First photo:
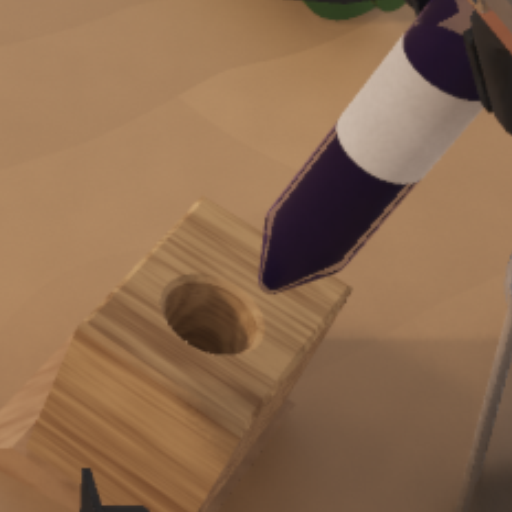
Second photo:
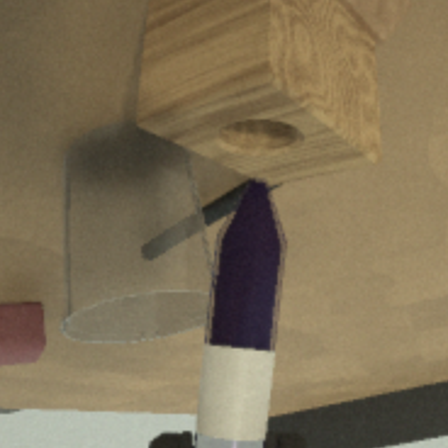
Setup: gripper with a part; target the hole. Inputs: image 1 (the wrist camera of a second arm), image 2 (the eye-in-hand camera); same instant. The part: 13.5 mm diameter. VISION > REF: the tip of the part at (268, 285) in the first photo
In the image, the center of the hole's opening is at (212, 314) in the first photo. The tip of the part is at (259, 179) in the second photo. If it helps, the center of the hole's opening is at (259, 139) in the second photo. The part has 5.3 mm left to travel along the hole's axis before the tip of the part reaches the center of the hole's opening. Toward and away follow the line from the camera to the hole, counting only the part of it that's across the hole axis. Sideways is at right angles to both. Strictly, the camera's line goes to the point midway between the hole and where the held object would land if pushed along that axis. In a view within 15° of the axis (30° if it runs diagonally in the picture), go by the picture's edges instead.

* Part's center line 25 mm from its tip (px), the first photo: (352, 182)
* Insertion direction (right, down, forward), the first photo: [-0.17, 0.70, 0.69]
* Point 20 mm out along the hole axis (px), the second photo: (258, 242)
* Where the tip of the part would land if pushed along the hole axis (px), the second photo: (259, 155)
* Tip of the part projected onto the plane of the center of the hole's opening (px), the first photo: (255, 308)
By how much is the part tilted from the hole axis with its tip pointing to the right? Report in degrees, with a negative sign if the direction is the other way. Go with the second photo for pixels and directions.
6
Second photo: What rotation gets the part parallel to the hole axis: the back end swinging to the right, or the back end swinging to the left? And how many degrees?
6° right
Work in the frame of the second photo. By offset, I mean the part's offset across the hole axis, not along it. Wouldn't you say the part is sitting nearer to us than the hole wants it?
No
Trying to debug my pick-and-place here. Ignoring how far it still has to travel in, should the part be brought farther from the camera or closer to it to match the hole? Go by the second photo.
Closer
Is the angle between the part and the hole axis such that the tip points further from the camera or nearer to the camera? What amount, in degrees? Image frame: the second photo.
5° nearer
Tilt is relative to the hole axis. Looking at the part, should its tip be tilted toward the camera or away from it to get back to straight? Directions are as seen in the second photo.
away
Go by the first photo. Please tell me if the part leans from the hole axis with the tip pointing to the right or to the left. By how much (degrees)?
8° left
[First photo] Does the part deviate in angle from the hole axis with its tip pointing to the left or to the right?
Left
